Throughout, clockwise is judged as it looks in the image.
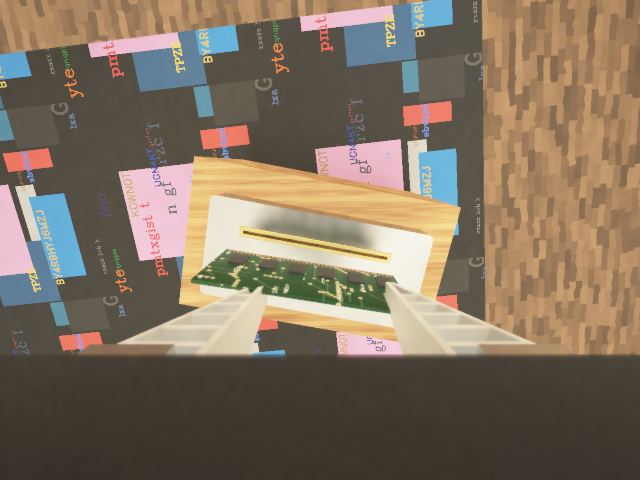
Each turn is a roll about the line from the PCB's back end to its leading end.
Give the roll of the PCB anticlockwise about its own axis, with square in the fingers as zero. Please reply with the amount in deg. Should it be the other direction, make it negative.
-9
